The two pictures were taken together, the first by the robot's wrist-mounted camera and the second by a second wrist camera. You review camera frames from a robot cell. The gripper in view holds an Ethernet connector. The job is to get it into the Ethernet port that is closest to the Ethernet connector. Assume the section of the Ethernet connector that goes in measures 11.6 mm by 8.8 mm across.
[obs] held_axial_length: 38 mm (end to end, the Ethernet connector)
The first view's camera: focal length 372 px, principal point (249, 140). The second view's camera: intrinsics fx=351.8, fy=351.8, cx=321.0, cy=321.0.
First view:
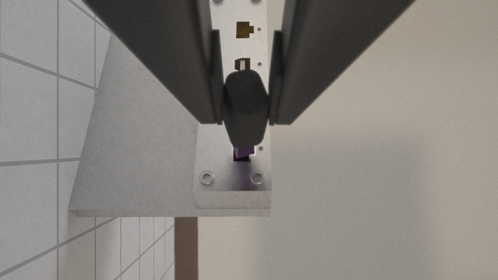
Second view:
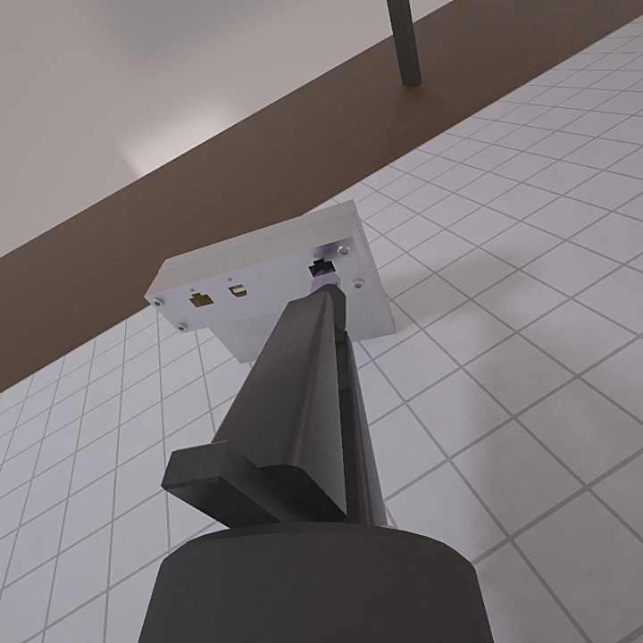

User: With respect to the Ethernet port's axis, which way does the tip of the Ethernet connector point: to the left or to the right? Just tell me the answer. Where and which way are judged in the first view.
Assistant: left
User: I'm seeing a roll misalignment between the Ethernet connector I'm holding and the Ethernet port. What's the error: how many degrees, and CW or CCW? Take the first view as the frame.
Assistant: 19° CCW
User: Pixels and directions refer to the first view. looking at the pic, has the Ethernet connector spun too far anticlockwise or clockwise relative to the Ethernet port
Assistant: anticlockwise
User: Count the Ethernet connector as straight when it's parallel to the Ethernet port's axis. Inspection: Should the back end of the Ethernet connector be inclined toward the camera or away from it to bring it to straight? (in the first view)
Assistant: The back end should be inclined 3° away from the camera.
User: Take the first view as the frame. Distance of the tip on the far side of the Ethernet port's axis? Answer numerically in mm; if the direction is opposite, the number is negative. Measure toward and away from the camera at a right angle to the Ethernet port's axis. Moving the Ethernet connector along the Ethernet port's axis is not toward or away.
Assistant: -2.7
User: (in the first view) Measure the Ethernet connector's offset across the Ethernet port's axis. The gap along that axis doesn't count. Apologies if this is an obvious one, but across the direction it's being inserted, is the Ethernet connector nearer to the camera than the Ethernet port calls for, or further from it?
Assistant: nearer
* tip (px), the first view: (240, 144)
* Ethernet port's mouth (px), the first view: (241, 148)
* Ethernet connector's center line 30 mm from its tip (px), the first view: (245, 105)
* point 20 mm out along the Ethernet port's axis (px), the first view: (239, 124)
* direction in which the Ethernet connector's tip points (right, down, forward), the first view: [-0.08, 0.44, 0.90]
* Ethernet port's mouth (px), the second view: (322, 268)
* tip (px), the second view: (326, 280)
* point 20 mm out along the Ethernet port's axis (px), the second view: (319, 297)
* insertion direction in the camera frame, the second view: [0.07, -0.73, 0.68]
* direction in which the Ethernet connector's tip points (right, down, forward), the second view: [0.06, -0.65, 0.76]
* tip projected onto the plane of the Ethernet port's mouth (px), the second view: (327, 267)
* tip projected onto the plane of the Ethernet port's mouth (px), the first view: (241, 154)
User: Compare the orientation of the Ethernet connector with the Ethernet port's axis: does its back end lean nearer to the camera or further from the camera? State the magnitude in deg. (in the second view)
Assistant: nearer, 7 deg
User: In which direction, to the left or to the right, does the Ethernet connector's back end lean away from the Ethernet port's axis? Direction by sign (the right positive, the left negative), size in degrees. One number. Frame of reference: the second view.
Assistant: 0
